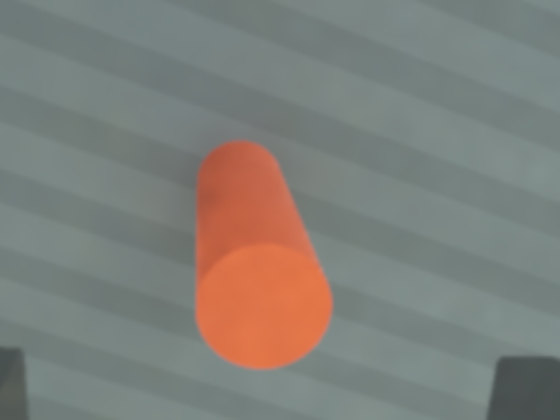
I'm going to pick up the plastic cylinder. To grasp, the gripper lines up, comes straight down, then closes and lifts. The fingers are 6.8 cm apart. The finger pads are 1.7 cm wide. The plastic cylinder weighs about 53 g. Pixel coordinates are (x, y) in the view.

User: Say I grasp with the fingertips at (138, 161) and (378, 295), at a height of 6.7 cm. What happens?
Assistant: It's held firmly, and lifts cleanly.
